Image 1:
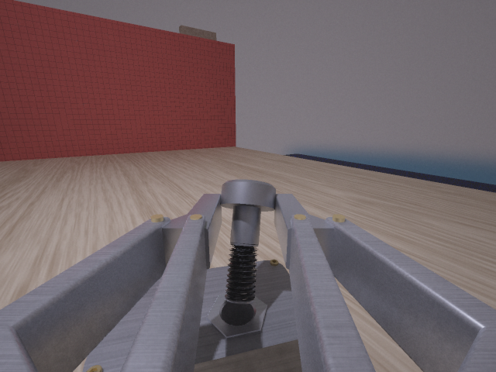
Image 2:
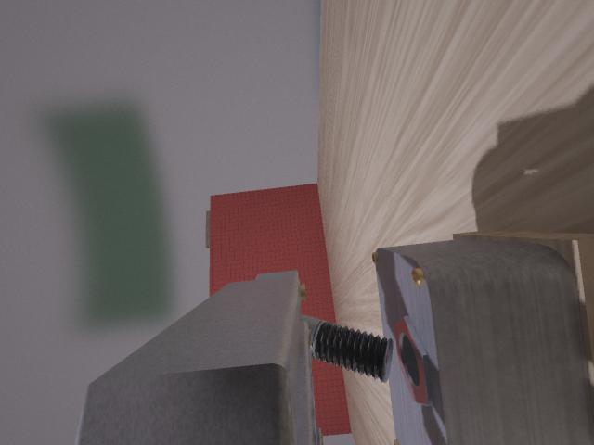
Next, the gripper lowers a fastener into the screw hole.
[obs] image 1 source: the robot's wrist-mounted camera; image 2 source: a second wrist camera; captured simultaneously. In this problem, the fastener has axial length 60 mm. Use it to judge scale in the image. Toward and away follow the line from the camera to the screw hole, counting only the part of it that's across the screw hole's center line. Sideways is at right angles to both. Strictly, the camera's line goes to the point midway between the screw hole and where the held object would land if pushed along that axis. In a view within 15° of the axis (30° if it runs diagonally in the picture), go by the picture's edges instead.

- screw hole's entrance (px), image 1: (237,310)
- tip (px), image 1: (239,299)
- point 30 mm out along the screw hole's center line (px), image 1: (237,259)
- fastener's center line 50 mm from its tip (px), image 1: (247,203)
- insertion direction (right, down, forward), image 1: [0.00, 0.96, 0.27]
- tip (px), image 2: (389,360)
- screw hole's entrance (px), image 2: (408,359)
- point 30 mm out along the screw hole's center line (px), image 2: (328,367)
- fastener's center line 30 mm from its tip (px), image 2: (315,337)
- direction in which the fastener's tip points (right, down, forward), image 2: [0.88, 0.09, -0.46]
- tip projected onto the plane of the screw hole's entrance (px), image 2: (409,358)
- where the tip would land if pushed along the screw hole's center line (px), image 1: (239,311)
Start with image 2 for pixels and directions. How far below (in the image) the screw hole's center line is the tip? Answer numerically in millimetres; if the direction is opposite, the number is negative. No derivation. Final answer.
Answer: 0
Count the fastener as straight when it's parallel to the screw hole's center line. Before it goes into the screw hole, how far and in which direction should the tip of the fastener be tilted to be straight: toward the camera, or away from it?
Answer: 19° away from the camera
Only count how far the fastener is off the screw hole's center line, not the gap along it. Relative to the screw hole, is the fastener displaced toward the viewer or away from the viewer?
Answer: Toward the viewer
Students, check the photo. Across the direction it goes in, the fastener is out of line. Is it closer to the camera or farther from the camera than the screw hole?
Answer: Closer
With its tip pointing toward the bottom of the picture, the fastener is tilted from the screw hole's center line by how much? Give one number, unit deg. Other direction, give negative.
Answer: 22
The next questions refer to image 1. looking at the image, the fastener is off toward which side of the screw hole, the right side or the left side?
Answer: the right side
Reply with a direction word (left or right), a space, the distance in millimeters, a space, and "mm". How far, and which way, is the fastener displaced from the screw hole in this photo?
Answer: right 1 mm
